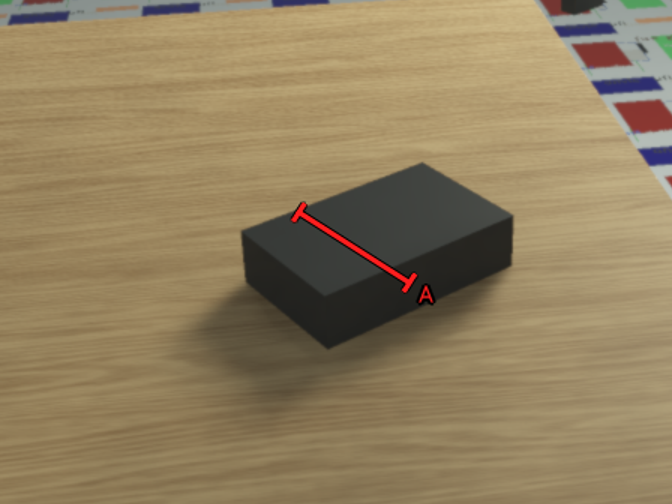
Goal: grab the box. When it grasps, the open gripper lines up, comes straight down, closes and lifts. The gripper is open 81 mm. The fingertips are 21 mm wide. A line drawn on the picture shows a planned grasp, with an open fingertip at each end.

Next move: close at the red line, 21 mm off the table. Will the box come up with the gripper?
Yes
